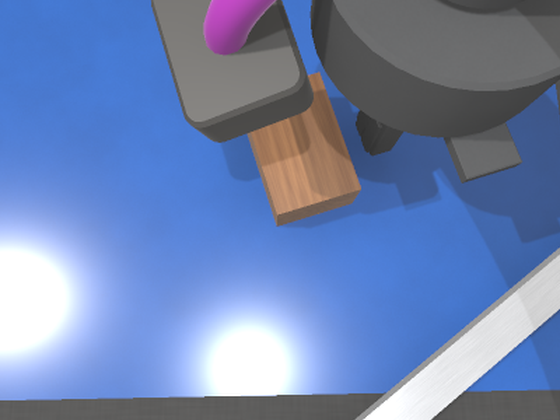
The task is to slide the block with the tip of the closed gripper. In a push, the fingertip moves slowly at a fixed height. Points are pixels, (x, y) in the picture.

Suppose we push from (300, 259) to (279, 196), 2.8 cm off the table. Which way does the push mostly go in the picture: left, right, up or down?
up

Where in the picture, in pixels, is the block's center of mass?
(297, 151)

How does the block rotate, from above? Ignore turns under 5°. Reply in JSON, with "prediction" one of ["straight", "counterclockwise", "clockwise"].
{"prediction": "clockwise"}
